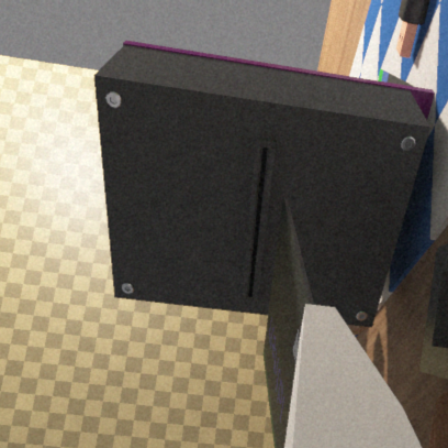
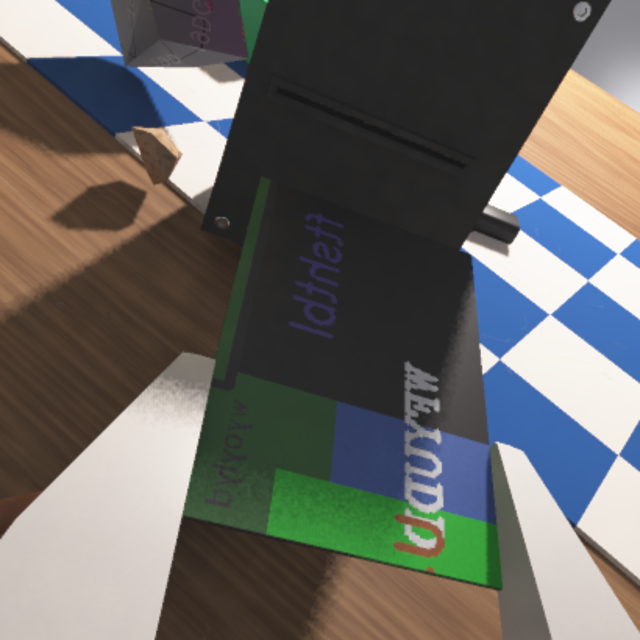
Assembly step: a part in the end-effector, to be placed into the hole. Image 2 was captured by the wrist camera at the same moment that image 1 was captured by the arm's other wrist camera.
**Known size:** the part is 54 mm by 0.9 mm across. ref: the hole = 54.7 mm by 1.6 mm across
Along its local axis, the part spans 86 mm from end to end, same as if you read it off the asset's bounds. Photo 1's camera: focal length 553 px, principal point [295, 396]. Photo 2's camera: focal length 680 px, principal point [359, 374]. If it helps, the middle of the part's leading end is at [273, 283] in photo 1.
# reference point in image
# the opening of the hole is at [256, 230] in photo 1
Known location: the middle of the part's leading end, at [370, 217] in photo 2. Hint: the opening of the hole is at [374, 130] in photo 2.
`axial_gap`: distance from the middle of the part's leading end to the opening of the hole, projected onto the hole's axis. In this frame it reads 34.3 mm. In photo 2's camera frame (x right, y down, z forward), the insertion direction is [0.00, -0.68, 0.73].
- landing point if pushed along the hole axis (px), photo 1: [276, 229]
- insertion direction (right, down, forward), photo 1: [0.00, -0.68, 0.73]
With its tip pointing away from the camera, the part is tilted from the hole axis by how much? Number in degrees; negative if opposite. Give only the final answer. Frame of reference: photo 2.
-6
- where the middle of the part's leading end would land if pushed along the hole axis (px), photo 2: [368, 153]
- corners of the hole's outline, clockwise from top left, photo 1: [262, 150], [267, 151], [252, 296], [248, 295]
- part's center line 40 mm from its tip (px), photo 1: [288, 372]
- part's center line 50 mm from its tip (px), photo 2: [360, 378]
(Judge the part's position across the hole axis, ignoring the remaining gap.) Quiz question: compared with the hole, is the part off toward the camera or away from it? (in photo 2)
Away from it
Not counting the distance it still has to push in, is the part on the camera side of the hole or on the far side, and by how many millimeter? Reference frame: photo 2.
On the far side, 6 mm.
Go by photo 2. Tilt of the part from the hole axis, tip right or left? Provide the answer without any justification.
right
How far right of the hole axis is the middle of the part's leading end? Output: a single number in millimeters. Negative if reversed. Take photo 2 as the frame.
-2
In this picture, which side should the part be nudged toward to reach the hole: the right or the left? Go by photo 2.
It should be nudged toward the right.
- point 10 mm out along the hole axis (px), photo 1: [255, 244]
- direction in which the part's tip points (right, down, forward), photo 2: [0.05, -0.76, 0.65]
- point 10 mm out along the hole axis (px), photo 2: [375, 147]
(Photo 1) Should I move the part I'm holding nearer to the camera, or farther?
I should move it farther.
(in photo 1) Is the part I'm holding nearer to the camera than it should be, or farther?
It's nearer than it should be.
